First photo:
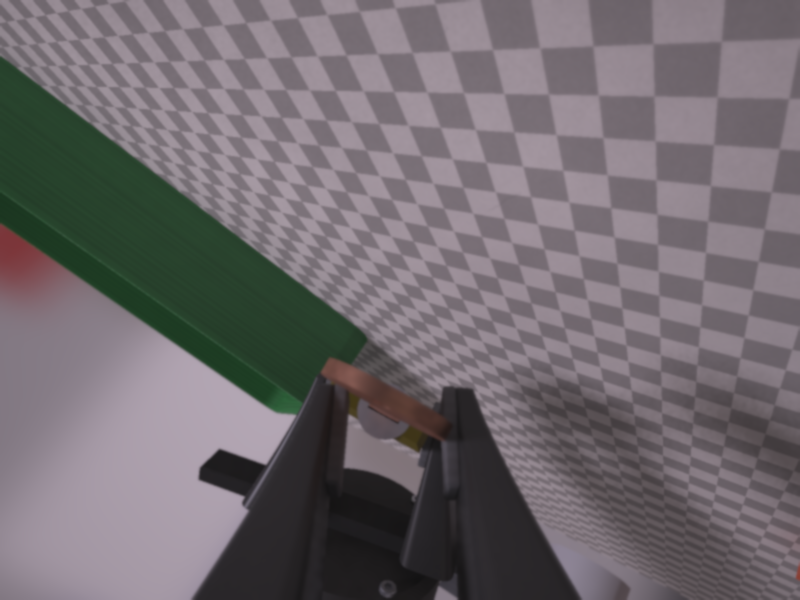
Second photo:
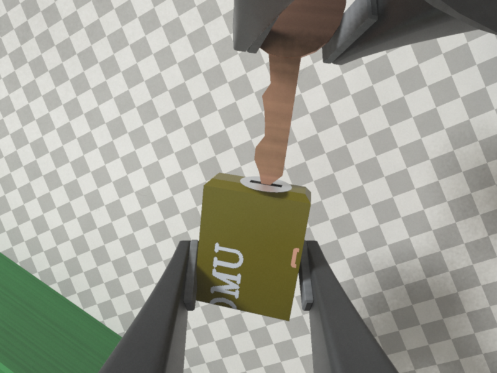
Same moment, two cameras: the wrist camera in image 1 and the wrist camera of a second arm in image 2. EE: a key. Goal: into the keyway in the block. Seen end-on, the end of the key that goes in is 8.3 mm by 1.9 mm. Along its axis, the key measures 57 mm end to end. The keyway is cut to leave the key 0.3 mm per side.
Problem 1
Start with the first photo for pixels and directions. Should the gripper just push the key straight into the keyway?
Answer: Yes. It's lined up and straight, so guide it straight in.
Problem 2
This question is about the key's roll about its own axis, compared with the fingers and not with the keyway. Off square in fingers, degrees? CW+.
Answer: +27°
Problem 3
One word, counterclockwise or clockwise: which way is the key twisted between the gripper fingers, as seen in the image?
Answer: clockwise
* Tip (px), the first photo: (385, 411)
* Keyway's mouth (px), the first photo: (385, 411)
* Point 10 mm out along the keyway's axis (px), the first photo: (385, 409)
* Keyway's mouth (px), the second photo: (265, 183)
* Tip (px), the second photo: (266, 183)
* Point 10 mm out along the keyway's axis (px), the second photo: (271, 147)
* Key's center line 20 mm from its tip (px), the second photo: (276, 108)
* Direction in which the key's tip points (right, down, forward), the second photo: [-0.12, 0.95, 0.28]
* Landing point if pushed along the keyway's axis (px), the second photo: (265, 183)
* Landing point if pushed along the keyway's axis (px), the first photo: (385, 411)
